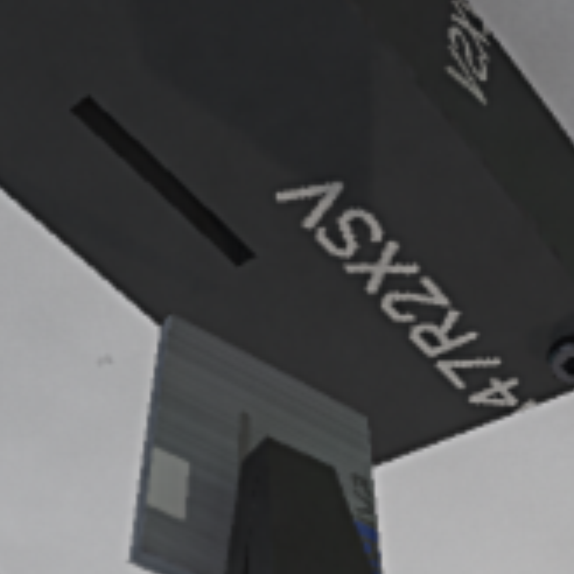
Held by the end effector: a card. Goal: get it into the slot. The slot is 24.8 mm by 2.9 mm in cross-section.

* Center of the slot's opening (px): [166, 184]
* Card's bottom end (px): [267, 372]
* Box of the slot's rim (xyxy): [69, 94, 257, 267]
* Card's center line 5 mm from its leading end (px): [266, 402]
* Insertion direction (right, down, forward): [0.18, -0.78, 0.60]
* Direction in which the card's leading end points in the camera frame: [0.00, -0.68, 0.74]
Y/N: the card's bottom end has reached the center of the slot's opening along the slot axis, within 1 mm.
No
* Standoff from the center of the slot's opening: 10 mm
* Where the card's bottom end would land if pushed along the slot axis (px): [283, 303]
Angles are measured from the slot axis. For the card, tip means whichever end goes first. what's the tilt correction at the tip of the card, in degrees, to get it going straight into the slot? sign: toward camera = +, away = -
+12°
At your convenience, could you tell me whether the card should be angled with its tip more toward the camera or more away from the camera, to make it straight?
Toward
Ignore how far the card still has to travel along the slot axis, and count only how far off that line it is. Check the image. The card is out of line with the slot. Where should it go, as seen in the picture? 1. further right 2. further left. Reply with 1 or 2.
2
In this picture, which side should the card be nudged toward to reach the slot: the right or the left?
It should be nudged toward the left.
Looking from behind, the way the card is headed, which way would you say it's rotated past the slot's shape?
Counterclockwise.
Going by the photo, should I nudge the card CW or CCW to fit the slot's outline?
Nudge it 16° CW.
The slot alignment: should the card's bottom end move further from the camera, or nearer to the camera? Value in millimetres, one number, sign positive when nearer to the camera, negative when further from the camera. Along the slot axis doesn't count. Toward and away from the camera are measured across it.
11
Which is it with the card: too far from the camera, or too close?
Too far from the camera, 11 mm.
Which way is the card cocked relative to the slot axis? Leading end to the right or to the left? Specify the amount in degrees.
Left, 7 degrees
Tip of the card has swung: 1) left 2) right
1
